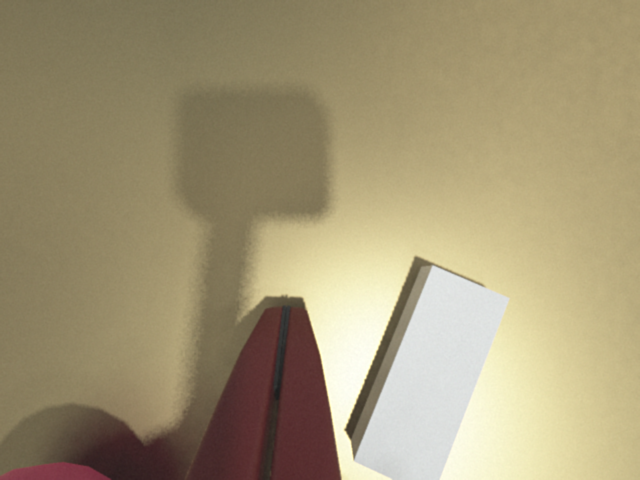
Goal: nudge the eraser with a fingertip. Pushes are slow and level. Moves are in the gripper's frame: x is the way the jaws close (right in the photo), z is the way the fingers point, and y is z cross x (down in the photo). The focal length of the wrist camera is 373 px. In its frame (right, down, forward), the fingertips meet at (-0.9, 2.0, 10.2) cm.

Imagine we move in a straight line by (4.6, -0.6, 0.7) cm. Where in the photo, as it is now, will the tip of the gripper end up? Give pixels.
(456, 283)

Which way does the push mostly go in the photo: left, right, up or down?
right

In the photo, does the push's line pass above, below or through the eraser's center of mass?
Above it

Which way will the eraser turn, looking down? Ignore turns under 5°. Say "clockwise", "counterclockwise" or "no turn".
clockwise
